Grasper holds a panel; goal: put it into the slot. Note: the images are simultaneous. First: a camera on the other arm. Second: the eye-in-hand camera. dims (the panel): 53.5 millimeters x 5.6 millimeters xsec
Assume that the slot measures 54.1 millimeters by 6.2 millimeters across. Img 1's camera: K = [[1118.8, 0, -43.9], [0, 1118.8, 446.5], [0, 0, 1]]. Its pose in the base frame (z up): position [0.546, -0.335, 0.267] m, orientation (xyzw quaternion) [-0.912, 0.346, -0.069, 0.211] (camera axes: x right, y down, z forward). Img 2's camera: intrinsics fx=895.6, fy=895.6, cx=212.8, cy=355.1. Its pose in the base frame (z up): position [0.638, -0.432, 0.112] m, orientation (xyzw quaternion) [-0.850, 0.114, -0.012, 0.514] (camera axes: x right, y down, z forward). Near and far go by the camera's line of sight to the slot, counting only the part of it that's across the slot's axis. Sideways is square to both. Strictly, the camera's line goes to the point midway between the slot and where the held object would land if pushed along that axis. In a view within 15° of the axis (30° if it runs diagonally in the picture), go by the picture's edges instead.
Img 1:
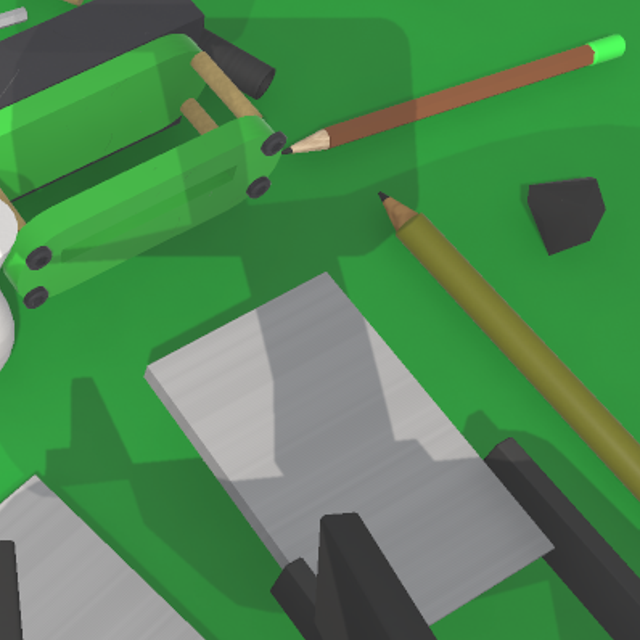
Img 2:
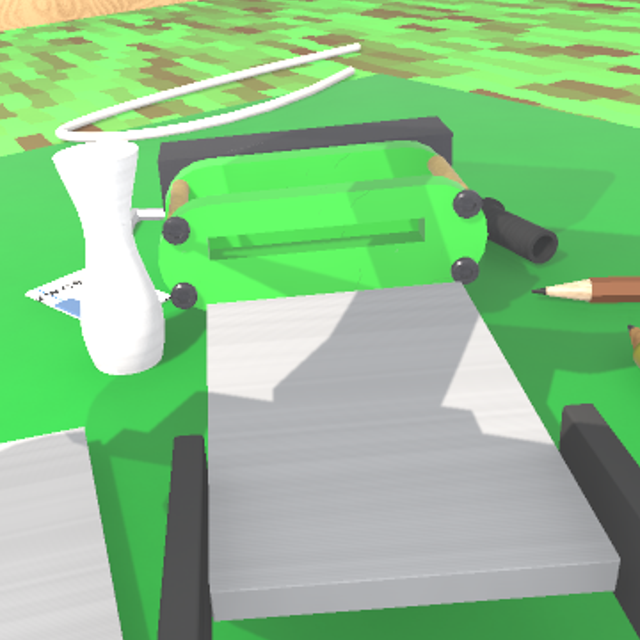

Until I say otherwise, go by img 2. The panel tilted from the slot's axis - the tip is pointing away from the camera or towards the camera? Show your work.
If it were straight, the panel would be seen about 26° from end-on
It's seen about 28° from end-on
Its rear end leans 28 - 26 = 2° away from the camera, so its tip points towards the camera
So: towards
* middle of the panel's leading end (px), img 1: x=235, y=323
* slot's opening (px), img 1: x=149, y=214
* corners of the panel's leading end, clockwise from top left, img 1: x=146, y=365, x=325, y=271, x=319, y=283, x=143, y=376
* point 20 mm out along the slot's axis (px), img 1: x=193, y=269
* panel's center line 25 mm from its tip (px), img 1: x=296, y=402
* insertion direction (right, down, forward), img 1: [-0.49, -0.78, 0.39]
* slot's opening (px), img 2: x=315, y=239
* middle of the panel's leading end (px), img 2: x=333, y=304
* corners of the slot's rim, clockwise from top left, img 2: x=207, y=237, x=424, y=217, x=424, y=241, x=209, y=260
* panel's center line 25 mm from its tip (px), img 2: x=350, y=364
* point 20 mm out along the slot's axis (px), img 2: x=324, y=270
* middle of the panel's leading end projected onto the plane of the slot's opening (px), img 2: x=315, y=239
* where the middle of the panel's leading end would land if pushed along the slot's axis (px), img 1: x=149, y=214
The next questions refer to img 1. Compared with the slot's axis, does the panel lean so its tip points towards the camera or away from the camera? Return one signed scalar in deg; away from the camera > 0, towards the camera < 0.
-2
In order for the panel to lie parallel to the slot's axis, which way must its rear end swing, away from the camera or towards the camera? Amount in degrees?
2° towards
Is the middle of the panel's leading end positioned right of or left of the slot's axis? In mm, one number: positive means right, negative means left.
-0.2
